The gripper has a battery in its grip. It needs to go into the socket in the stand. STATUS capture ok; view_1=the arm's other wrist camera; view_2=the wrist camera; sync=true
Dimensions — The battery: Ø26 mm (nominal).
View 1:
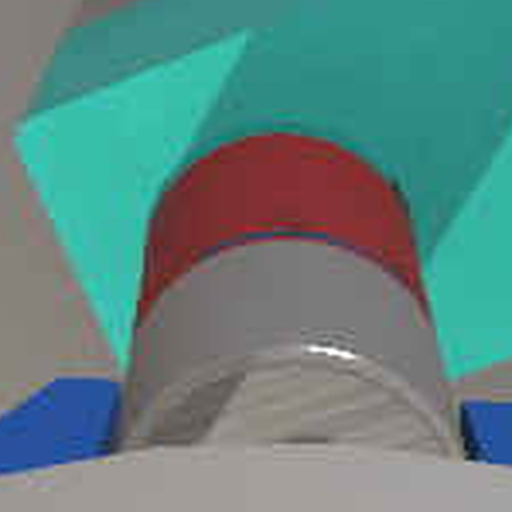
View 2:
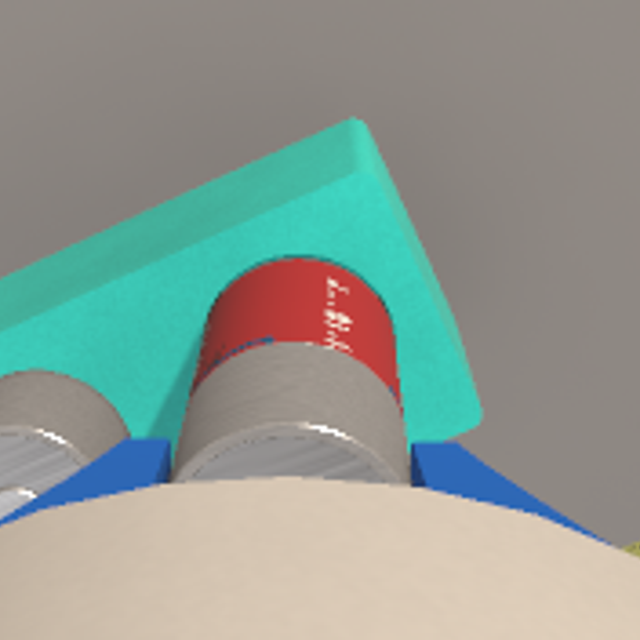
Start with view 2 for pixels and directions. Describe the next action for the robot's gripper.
It's lined up and straight, so push it straight in.
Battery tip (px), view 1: (280, 260)
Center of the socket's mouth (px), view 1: (280, 251)
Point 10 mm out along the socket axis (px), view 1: (280, 291)
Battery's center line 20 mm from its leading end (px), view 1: (283, 344)
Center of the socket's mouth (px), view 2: (299, 346)
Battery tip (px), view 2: (299, 348)
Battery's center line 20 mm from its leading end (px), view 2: (295, 411)
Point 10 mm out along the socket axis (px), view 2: (298, 375)
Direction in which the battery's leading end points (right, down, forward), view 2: [0.04, -0.33, 0.94]
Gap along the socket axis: 1 mm
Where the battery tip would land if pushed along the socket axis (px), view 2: (299, 344)
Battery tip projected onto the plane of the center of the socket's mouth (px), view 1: (280, 254)
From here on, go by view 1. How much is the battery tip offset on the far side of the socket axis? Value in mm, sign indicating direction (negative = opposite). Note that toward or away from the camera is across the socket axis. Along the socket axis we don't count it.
0
